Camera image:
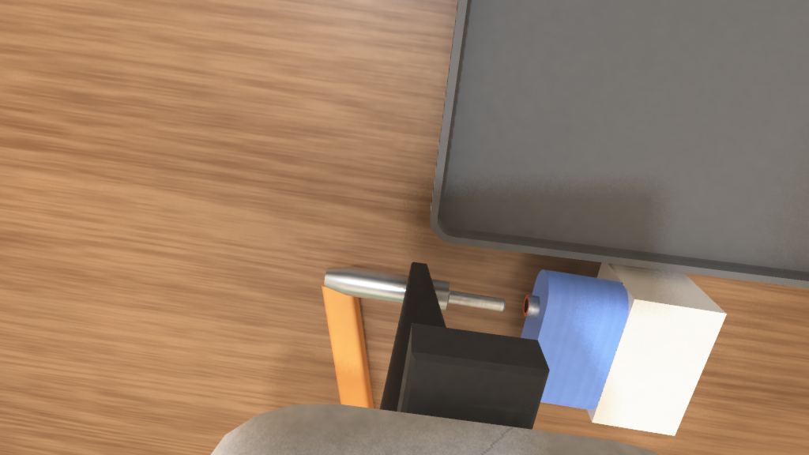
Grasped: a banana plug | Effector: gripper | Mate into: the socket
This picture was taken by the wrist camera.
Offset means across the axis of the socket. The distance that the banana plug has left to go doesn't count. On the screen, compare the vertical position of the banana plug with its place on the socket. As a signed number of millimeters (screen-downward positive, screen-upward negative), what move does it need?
-1 mm

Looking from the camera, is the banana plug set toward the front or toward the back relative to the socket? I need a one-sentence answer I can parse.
It is set toward the front.

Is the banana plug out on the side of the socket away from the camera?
No
